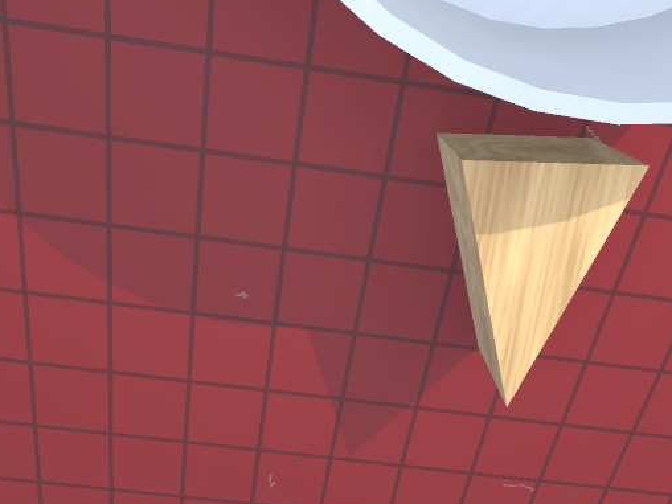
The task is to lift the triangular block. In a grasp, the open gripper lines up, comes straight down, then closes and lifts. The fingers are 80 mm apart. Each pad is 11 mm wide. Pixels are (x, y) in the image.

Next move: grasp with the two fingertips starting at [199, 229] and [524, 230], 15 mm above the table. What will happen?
A finger hits the triangular block on the way in.
